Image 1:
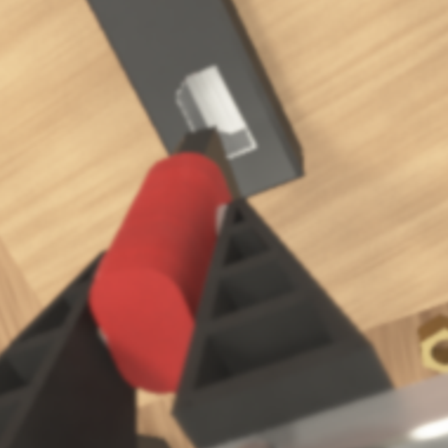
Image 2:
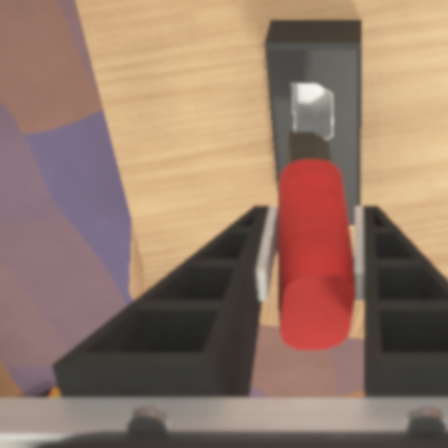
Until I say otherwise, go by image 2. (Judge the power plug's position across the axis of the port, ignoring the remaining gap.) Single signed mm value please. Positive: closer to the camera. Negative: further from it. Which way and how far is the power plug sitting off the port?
2
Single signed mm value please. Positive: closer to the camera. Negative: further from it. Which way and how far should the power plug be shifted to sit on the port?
-2
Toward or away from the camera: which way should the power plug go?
Away from the camera
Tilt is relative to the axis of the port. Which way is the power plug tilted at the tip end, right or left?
Left
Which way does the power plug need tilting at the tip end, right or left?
Right
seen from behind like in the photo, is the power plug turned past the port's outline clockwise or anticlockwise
clockwise
